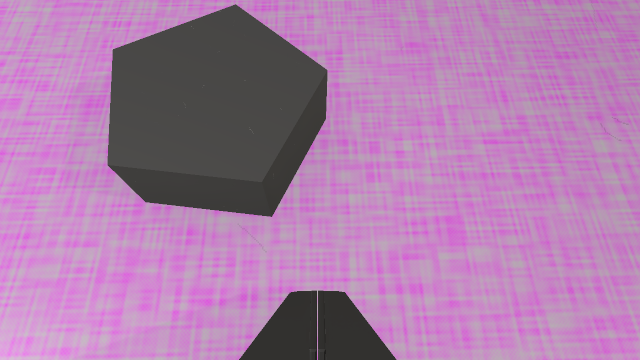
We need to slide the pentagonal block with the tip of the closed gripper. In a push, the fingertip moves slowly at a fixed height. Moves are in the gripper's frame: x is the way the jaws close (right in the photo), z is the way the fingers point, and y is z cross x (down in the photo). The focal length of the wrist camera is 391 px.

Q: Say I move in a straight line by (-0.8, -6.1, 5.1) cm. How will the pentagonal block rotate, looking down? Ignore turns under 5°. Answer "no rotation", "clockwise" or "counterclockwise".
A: counterclockwise

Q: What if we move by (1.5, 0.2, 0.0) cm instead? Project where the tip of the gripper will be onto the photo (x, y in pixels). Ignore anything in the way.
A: (367, 302)

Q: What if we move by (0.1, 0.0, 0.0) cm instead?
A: (321, 296)

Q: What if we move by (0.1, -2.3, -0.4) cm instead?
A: (322, 228)

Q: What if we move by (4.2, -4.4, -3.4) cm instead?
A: (537, 183)

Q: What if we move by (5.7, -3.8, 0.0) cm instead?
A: (522, 172)
